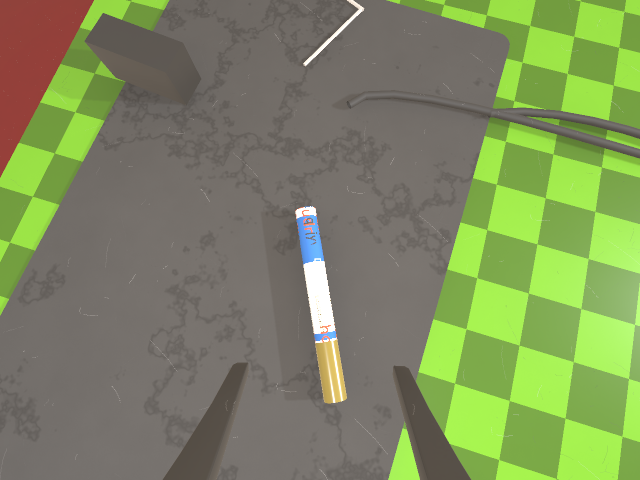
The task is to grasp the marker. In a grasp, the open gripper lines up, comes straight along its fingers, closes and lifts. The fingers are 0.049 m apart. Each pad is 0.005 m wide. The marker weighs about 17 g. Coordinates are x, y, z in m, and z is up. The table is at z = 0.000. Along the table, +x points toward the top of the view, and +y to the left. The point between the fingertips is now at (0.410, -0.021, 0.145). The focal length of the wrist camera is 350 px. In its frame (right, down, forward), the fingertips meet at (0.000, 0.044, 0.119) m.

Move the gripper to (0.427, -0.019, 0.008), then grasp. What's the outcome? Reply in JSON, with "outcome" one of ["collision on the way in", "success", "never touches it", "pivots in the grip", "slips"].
{"outcome": "success"}

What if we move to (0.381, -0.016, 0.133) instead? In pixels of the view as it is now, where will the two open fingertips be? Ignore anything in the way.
(239, 445) and (377, 448)

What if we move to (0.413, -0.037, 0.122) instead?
(302, 351) and (422, 353)
